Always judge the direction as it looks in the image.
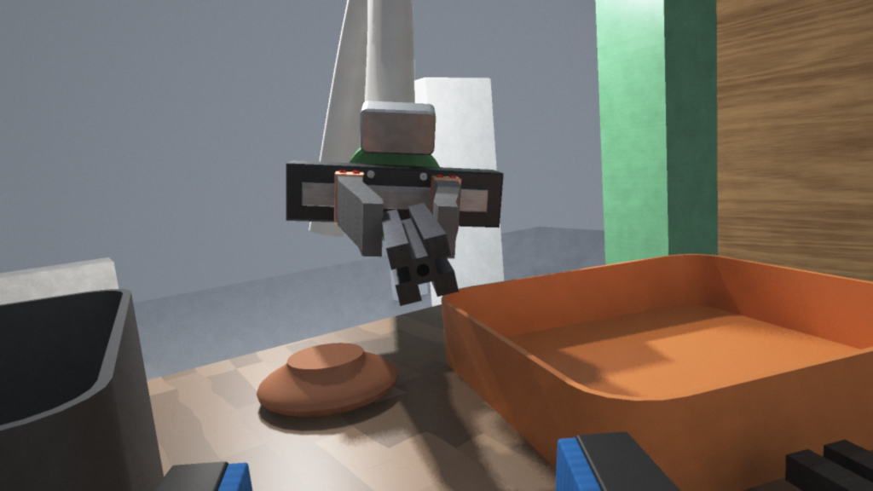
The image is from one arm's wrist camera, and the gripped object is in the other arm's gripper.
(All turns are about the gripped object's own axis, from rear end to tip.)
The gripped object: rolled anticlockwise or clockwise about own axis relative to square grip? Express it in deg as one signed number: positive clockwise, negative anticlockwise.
-15
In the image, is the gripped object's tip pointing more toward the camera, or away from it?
toward
